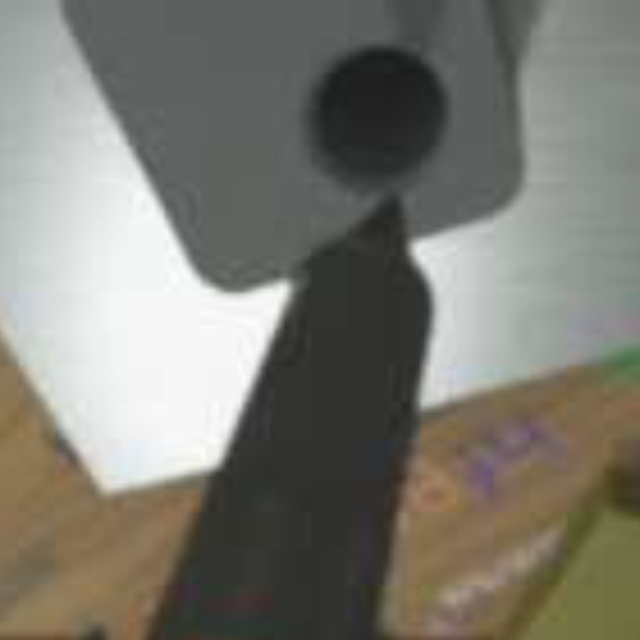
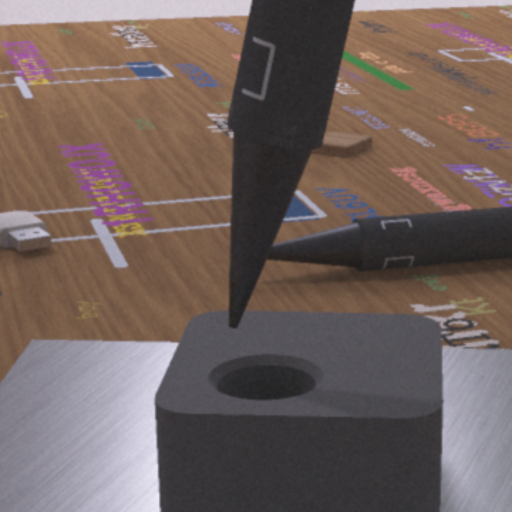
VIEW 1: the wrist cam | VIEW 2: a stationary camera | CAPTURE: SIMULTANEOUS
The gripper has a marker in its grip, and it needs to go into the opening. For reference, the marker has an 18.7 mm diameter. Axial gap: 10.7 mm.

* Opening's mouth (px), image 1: [380, 121]
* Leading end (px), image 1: [393, 198]
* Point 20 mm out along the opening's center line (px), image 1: [377, 194]
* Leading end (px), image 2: [232, 326]
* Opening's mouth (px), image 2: [266, 376]
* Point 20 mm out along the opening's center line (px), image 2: [264, 283]
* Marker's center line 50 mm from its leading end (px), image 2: [285, 85]
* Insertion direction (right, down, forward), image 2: [-0.01, 0.94, 0.33]
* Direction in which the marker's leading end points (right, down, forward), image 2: [-0.23, 0.92, 0.31]
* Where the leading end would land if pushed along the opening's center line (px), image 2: [234, 375]
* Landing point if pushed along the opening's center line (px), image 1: [395, 160]
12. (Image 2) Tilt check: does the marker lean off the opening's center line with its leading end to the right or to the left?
Left
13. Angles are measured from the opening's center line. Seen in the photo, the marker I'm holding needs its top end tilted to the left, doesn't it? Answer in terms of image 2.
Yes
